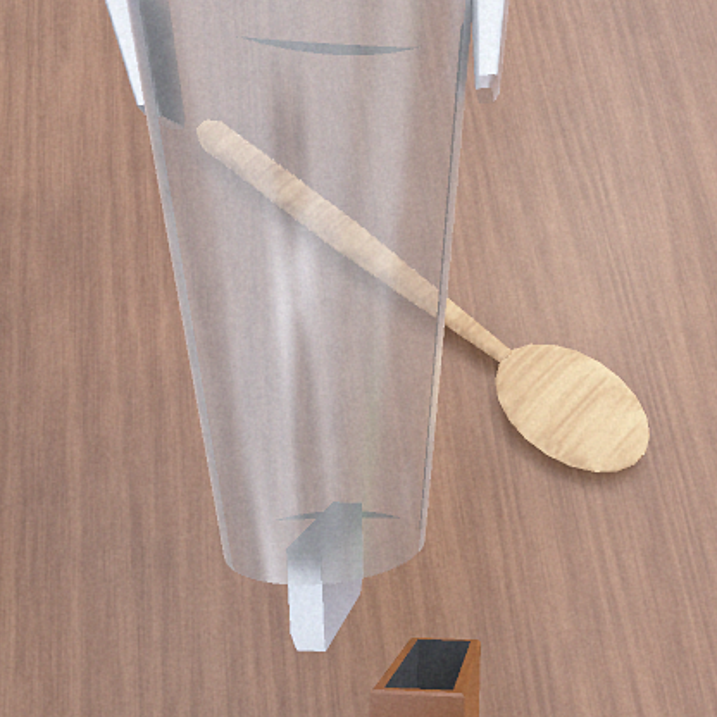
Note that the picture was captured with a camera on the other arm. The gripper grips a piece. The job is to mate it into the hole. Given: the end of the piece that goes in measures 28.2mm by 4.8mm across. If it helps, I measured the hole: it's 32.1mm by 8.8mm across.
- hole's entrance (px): (433, 661)
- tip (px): (331, 619)
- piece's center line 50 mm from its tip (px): (319, 289)
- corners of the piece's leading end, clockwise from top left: (336, 592), (360, 593), (325, 651), (296, 650)
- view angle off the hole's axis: 77°
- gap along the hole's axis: 3.6 mm
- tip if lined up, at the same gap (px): (433, 636)
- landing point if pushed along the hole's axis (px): (331, 641)

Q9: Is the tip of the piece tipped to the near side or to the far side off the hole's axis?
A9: far side

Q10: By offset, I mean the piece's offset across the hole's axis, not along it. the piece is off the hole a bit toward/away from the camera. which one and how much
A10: away, 13.9 mm

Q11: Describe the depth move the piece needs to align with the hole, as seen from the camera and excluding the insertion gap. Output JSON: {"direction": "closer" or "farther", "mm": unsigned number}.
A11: {"direction": "closer", "mm": 13.9}

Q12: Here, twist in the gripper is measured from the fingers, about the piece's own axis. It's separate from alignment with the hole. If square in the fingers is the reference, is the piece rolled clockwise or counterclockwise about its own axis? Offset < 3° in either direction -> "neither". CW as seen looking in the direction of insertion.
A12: neither

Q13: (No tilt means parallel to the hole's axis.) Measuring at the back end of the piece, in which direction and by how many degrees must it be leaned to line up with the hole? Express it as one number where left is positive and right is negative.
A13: -2°

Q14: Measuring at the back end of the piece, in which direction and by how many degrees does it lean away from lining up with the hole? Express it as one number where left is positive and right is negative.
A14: +2°
